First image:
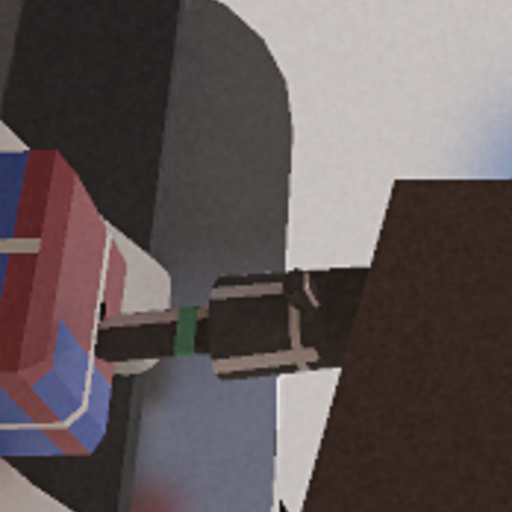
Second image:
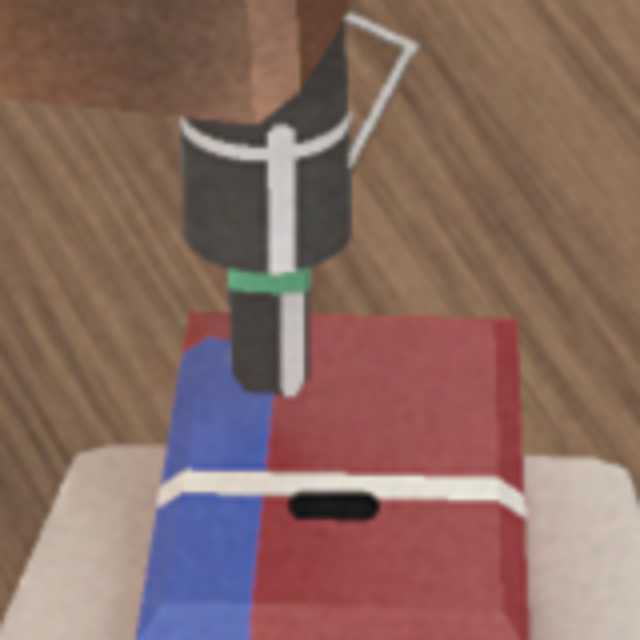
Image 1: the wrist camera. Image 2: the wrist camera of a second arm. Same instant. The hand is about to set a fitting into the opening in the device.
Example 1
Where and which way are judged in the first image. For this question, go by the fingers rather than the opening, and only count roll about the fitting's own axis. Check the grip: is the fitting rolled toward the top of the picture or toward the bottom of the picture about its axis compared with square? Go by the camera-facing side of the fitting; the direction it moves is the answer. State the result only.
Down
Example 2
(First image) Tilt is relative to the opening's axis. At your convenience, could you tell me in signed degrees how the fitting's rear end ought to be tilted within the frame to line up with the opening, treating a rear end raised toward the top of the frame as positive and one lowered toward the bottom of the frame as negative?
-4°
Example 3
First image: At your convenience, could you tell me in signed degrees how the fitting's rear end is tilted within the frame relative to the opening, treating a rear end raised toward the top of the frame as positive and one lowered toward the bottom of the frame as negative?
+4°
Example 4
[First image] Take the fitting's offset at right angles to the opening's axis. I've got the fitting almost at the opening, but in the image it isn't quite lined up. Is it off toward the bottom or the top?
bottom
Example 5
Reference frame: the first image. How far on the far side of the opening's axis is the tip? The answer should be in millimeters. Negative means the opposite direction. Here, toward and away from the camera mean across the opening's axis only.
-6
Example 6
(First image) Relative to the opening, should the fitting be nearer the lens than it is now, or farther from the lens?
Farther
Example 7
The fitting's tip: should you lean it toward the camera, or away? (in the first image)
toward
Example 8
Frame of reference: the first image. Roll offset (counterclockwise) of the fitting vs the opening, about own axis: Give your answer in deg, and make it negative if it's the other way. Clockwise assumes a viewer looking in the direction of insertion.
-4
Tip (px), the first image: (98, 339)
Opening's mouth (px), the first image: (100, 325)
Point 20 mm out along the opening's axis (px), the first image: (353, 319)
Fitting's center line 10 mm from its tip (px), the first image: (227, 327)
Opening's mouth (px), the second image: (333, 505)
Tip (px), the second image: (270, 388)
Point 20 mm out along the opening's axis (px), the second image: (326, 199)
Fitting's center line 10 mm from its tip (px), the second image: (267, 220)
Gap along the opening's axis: 2 mm
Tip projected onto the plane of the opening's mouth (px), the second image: (272, 409)
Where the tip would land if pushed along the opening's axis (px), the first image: (76, 340)
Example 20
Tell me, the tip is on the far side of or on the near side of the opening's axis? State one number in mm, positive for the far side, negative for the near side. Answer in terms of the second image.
5
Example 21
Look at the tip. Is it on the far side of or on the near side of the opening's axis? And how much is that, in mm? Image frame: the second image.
5 mm to the far side
